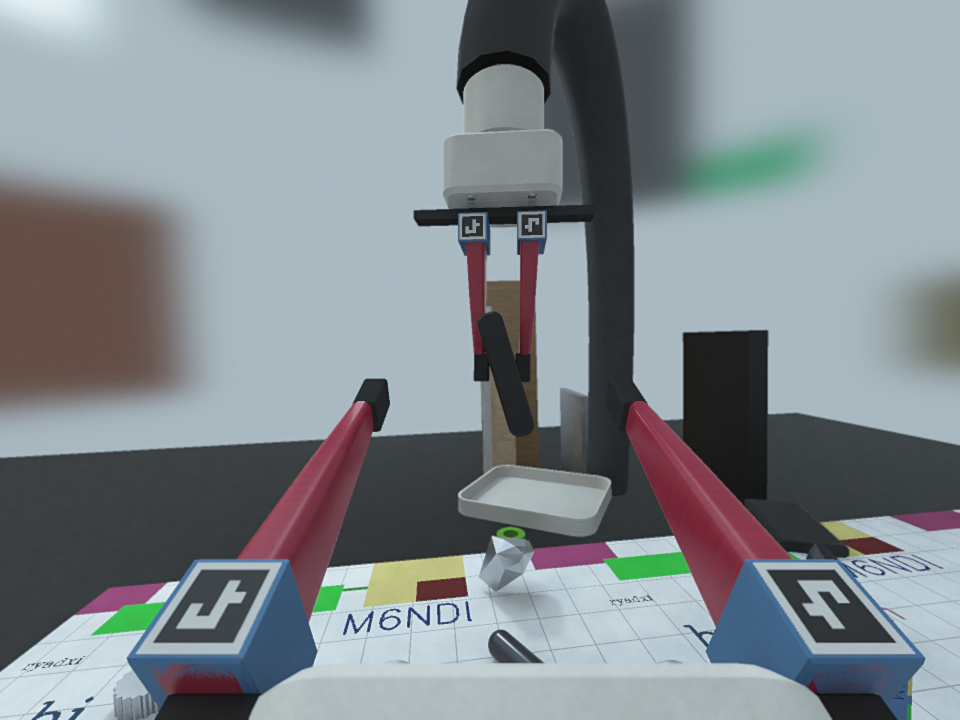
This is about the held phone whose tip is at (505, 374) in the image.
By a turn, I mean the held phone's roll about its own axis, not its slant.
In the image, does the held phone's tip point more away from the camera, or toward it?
Toward
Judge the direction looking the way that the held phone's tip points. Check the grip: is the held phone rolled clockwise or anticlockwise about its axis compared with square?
Clockwise
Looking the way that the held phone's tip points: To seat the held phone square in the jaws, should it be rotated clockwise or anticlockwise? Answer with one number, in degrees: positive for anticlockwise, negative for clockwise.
17
